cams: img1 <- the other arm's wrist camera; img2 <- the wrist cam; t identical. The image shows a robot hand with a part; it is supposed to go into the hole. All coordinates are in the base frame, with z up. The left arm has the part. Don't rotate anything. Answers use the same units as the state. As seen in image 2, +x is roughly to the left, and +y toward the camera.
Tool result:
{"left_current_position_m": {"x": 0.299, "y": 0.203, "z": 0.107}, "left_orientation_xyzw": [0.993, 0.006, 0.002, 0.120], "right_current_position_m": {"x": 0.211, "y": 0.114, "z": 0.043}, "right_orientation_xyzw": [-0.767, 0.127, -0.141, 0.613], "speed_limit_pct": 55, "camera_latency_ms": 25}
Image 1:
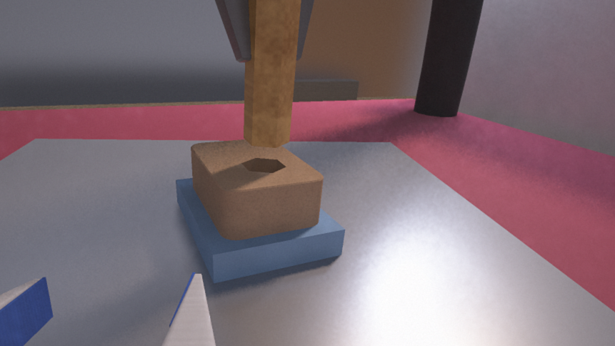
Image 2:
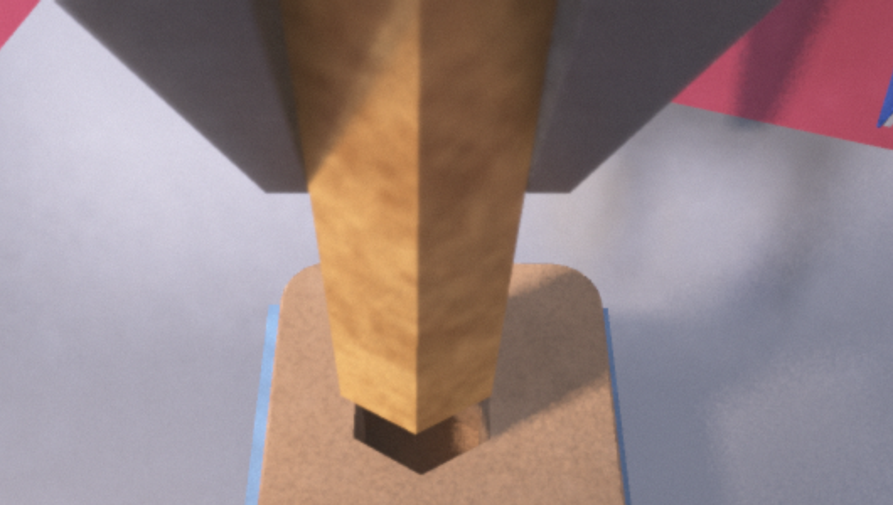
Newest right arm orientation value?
[-0.767, 0.127, -0.141, 0.613]

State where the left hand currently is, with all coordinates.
{"x": 0.299, "y": 0.203, "z": 0.107}

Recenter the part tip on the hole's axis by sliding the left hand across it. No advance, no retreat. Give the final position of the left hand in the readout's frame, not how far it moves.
{"x": 0.298, "y": 0.203, "z": 0.107}
